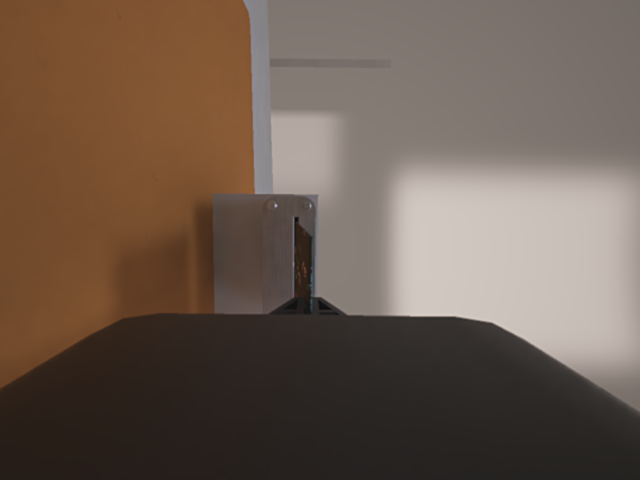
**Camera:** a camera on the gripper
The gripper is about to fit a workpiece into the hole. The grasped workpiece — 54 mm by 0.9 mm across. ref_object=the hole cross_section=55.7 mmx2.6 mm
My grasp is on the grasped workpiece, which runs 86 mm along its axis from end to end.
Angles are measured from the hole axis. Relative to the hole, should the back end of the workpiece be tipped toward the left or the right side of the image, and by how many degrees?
Toward the left side, 5 degrees
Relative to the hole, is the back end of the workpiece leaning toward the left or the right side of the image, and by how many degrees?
Toward the right side, 5 degrees
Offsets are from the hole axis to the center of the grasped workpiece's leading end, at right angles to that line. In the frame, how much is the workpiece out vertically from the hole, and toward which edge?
2 mm, toward the bottom edge
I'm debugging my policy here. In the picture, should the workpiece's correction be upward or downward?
Upward
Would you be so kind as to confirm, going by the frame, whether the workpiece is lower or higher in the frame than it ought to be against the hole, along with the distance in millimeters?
Lower, 2 mm
